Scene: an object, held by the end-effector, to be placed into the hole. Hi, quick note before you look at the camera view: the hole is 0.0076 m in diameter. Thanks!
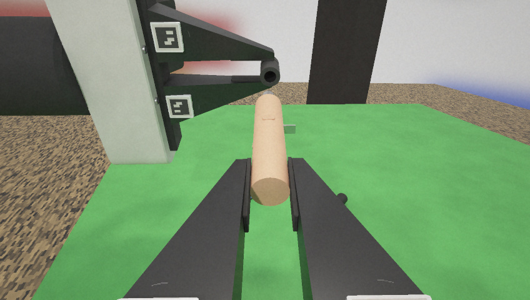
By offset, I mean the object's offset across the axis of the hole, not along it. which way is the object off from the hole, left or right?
left
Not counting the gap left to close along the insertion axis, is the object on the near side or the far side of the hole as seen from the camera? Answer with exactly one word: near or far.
far
